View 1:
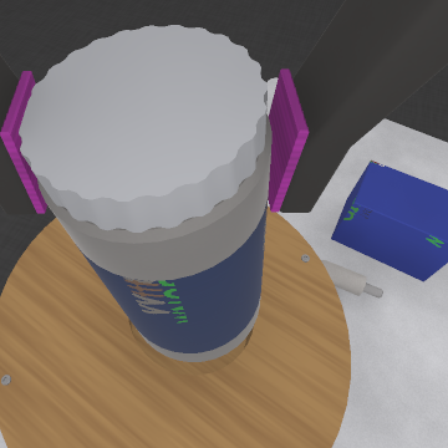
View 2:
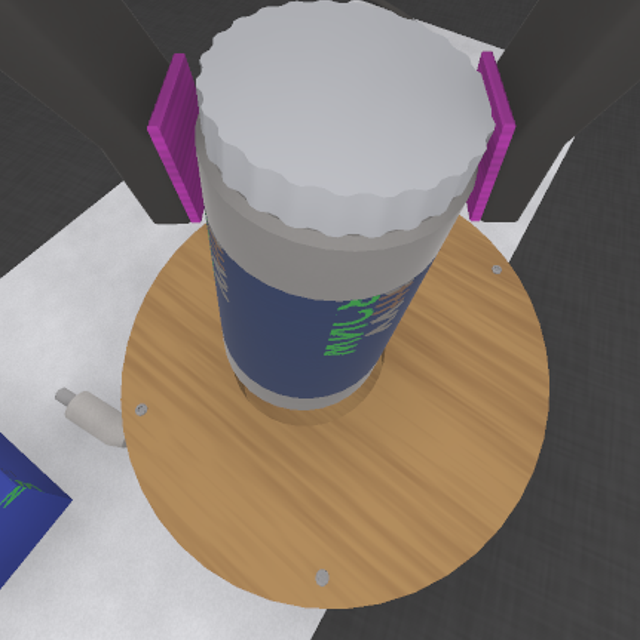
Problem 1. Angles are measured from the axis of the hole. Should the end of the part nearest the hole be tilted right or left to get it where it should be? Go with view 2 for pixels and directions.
right
